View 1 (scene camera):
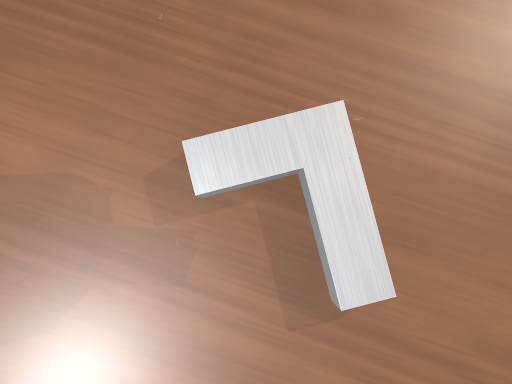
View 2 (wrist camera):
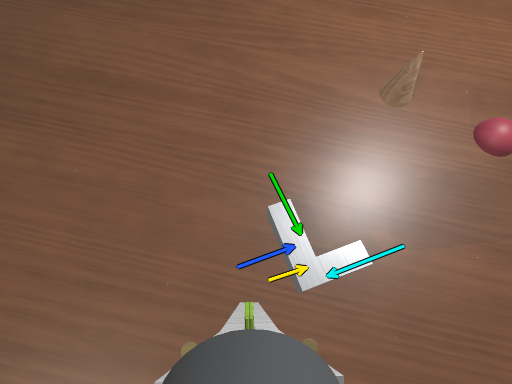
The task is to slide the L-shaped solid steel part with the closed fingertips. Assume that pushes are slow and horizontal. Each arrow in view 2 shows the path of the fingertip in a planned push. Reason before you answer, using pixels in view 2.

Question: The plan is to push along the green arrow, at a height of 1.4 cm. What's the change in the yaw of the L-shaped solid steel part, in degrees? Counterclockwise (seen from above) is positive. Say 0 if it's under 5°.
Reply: Center of mass: (310, 251)
Path: (270, 174) to (300, 233)
Looking along the push, its line passes 0.1 cm right of the center of mass.
That leaves almost no lever to turn it.
Answer: 0
